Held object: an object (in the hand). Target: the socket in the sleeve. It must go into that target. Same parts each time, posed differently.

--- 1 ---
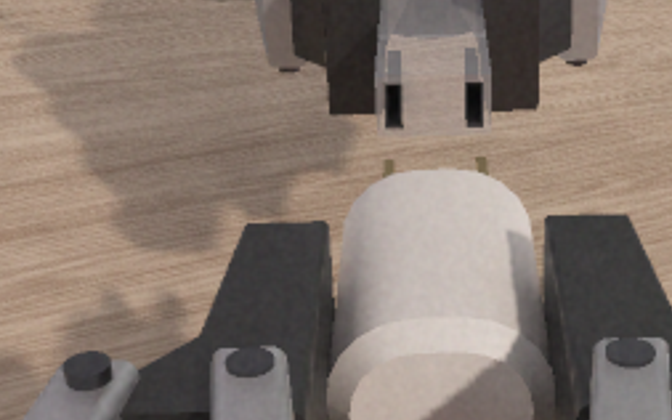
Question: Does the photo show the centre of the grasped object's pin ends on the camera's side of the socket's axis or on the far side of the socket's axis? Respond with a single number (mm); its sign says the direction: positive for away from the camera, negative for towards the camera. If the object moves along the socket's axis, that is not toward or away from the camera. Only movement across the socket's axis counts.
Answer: 0.0

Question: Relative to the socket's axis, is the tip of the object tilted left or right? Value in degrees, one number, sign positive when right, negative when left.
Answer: 0
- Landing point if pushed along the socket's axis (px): [433, 105]

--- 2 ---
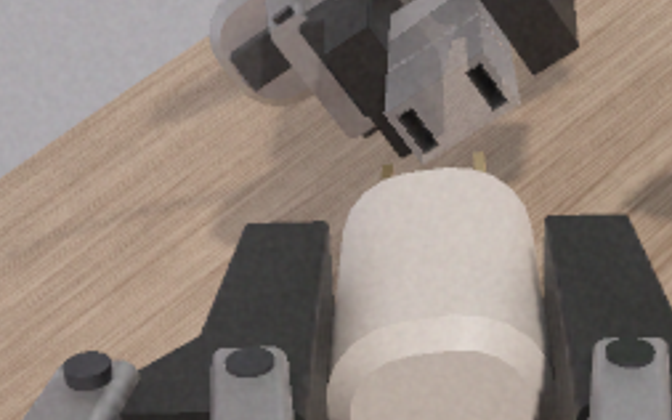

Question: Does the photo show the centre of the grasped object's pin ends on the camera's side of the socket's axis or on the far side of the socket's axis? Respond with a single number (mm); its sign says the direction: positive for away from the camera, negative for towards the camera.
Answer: 1.8

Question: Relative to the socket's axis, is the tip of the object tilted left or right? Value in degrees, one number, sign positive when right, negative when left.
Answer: 0
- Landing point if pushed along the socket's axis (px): [434, 120]

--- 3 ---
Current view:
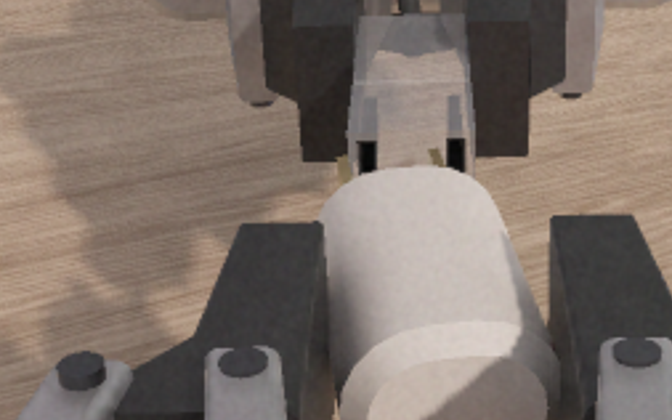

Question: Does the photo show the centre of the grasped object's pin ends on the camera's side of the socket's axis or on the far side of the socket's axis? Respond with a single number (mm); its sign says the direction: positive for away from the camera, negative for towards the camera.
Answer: -1.3

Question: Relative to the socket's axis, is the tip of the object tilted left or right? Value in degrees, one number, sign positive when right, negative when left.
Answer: -8
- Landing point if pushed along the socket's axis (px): [388, 155]
